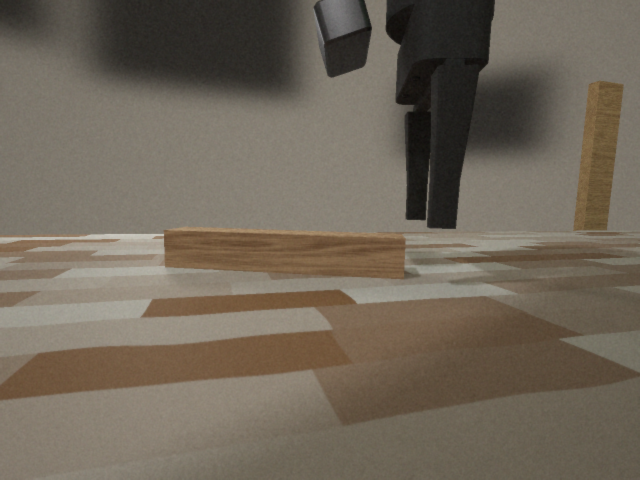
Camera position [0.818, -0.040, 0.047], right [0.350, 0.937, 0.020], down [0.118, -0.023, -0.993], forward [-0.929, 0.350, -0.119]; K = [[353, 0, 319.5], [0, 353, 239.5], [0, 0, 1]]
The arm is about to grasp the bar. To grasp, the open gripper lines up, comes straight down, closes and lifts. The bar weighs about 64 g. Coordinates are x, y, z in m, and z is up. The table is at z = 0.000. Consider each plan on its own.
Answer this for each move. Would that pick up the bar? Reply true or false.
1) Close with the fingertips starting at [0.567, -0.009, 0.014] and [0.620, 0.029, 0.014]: false
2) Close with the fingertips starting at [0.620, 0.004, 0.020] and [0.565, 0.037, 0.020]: true
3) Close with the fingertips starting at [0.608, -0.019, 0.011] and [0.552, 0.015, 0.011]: true
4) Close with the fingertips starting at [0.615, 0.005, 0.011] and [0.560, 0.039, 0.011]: true
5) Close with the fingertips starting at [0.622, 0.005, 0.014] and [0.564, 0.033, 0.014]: true
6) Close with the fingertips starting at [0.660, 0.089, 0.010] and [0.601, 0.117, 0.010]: false
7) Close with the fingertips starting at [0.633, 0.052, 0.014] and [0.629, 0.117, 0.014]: false
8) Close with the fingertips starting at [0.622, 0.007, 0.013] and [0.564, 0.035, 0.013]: true
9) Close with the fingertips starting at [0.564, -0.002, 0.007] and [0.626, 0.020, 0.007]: false
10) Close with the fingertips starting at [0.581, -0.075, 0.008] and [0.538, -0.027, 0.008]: false
